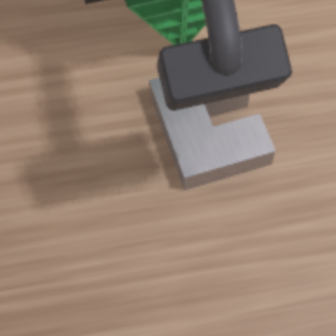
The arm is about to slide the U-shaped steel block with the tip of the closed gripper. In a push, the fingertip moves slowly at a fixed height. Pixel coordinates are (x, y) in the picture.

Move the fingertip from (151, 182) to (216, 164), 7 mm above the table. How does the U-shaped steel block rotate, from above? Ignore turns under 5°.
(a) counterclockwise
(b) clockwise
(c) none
a
